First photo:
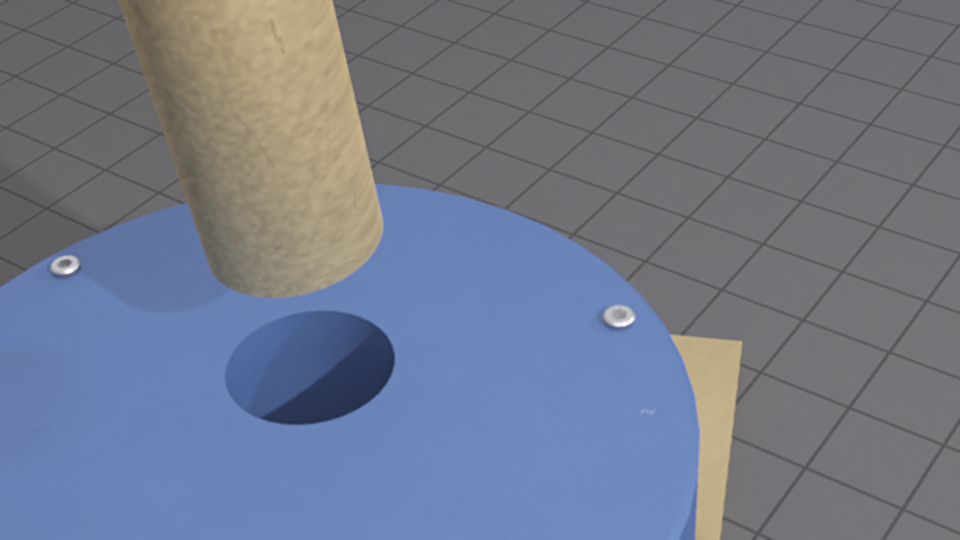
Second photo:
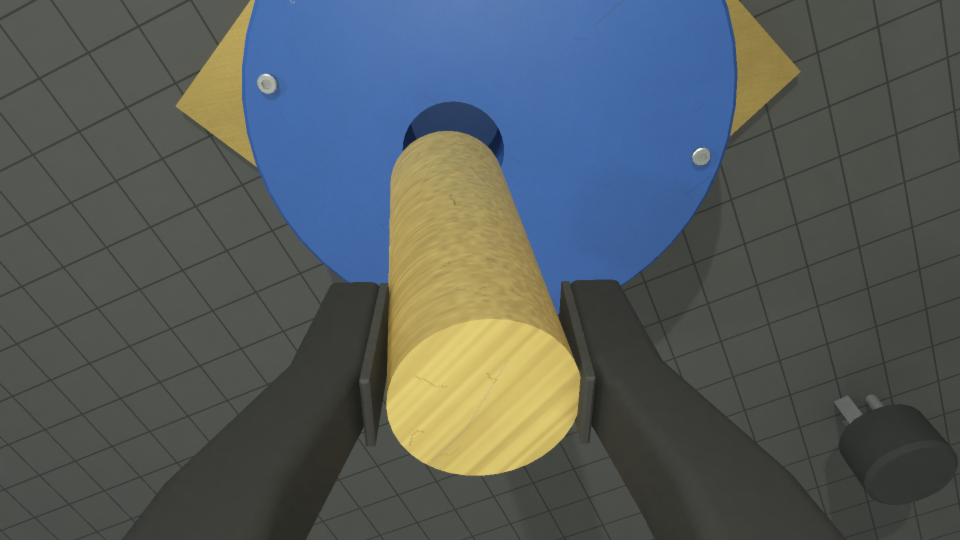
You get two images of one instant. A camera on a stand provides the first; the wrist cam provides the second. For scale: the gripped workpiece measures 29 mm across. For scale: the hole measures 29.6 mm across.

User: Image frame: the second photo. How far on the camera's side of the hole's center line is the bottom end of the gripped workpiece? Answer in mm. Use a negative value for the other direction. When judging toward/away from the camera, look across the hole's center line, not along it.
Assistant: 0.0
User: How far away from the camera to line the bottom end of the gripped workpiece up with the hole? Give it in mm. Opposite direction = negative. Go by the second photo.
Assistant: 0.0
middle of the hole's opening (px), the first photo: [310, 365]
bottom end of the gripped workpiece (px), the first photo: [295, 237]
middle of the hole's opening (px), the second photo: [453, 152]
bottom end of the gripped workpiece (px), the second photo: [447, 185]
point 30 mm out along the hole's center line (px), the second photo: [451, 190]
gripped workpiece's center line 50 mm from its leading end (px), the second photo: [463, 279]
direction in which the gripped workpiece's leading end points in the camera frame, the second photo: [-0.11, -0.47, 0.88]
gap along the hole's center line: 27.2 mm
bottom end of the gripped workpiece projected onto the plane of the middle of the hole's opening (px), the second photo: [449, 151]
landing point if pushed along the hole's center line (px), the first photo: [316, 362]
